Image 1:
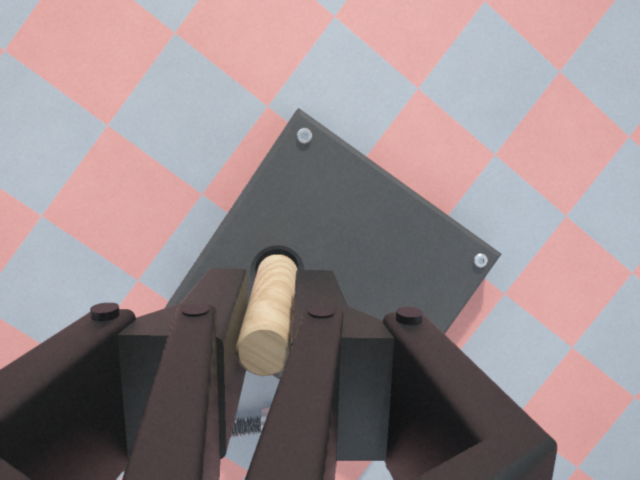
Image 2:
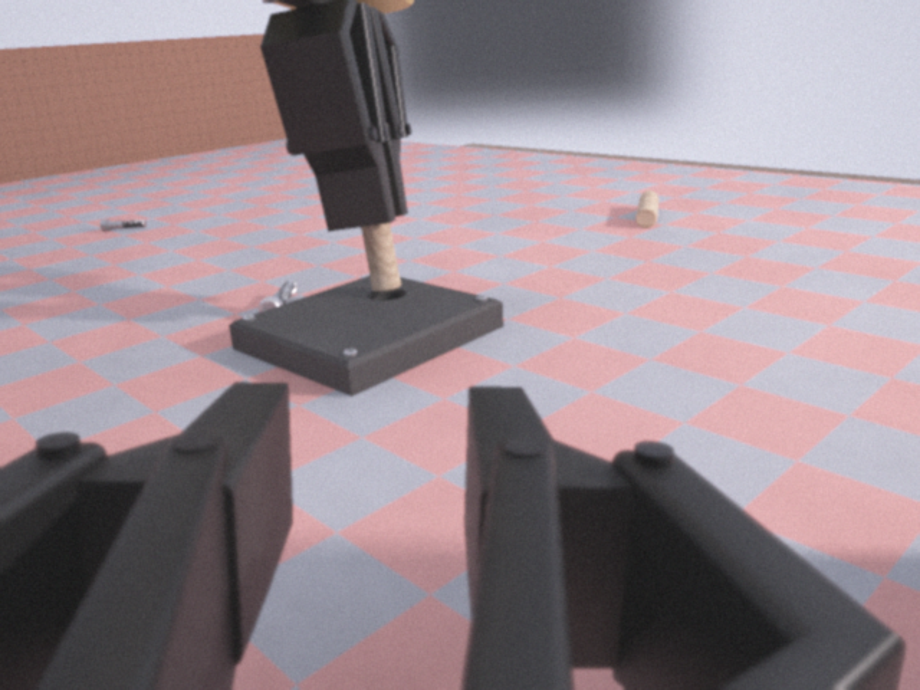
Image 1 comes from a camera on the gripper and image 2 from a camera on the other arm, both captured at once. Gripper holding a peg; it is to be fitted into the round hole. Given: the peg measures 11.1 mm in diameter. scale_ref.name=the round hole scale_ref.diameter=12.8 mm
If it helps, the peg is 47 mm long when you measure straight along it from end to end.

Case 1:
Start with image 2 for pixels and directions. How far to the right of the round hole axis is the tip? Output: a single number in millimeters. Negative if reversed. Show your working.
Tip at (386, 288), round hole at (387, 294)
Gap along the axis ≈ 2.4 mm
Pushed straight in, it lands at (387, 294)
Its miss has a component of 0.5 px to the right
Scale that way ≈ 2.6 px/mm
Offset = 0.5 / 2.6 = 0.2 mm
Final answer: 0.2
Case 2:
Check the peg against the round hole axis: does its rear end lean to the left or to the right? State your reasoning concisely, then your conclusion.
Tip at (386, 288)
20 mm back along its center line: (377, 237)
If it were straight, that would be at (382, 237)
The difference has a component of 4.5 px to the left
At about 2.66 px/mm, that's 4.5 / 2.66 = 1.7 mm
Its rear end leans asin(1.7 / 20) = 5° that way, so its tip points to the right
Final answer: Left
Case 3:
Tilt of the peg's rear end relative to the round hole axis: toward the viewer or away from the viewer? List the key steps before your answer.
If it were straight, the peg would be seen about 73° from end-on
It's seen about 80° from end-on
Its rear end leans 80 - 73 = 7° away from the viewer, so its tip points toward the viewer
Final answer: Away
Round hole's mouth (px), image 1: (277, 271)
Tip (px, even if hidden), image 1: (277, 273)
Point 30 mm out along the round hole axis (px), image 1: (282, 300)
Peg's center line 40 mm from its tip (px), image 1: (266, 337)
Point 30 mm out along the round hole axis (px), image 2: (379, 217)
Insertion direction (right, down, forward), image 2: [0.06, 0.93, 0.37]
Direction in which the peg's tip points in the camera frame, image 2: [0.15, 0.95, 0.26]
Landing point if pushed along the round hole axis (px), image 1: (277, 271)
